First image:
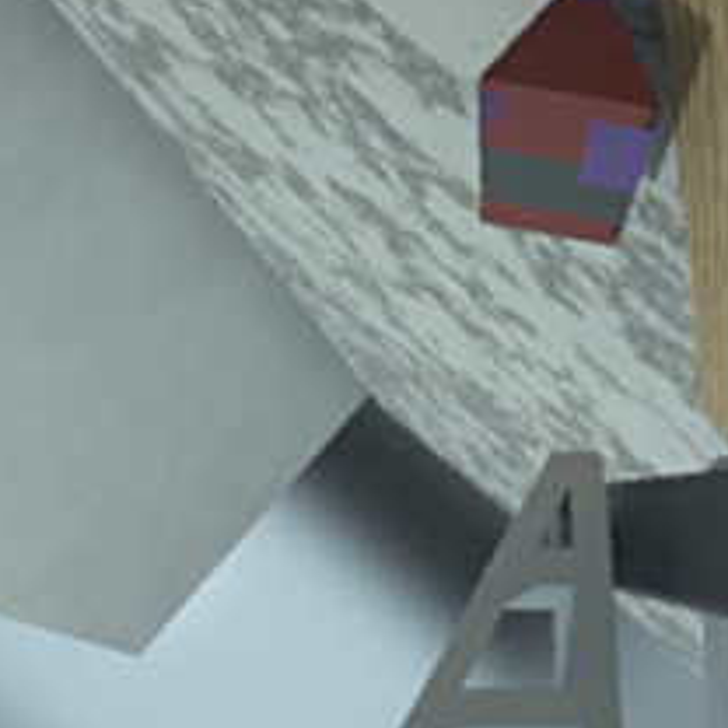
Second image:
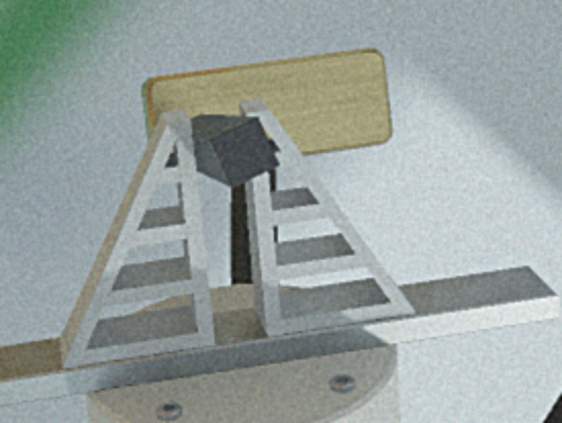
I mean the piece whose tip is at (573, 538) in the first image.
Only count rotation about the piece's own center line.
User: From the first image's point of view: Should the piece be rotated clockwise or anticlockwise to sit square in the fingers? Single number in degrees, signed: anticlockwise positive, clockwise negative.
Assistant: 17.2
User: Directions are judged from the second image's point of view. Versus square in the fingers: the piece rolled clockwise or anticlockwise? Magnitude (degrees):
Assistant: Anticlockwise, 17.2 degrees
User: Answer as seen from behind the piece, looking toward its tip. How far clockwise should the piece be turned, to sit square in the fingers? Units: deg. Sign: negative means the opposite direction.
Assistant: -17.2
